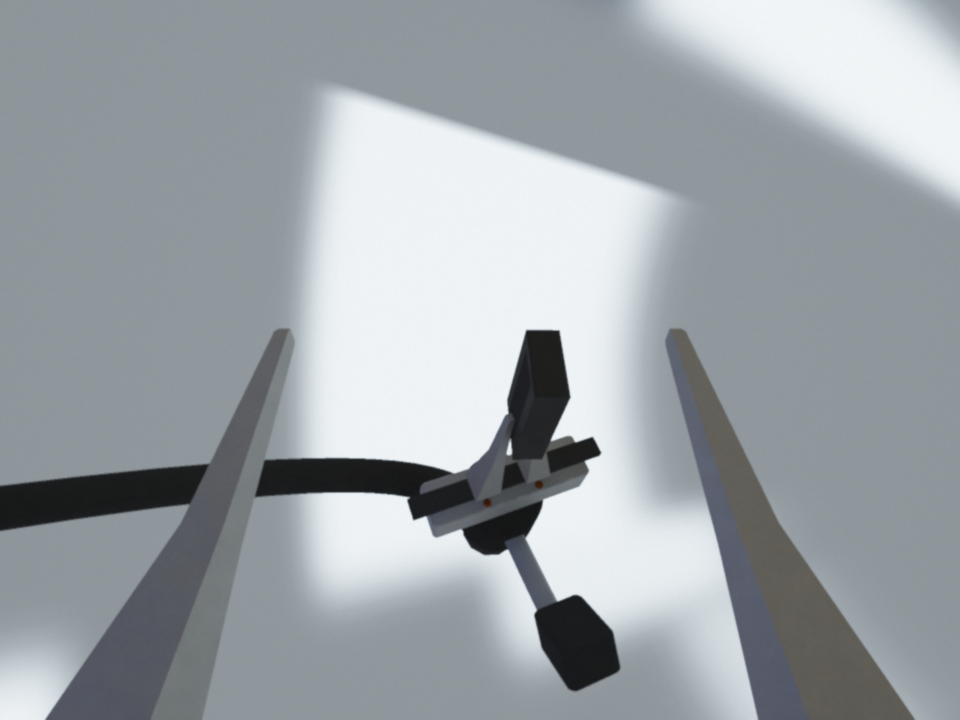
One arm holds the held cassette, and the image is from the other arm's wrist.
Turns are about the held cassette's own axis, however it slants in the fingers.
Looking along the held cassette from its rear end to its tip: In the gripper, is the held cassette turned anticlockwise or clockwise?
anticlockwise

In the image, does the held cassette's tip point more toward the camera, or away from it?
toward

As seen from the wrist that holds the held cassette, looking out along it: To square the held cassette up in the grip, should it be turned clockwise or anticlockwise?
clockwise

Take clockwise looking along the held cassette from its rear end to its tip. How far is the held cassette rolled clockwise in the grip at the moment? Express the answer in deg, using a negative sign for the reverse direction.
-17.8

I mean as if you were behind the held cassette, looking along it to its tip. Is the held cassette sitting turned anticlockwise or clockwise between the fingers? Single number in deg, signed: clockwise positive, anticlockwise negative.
-17.8
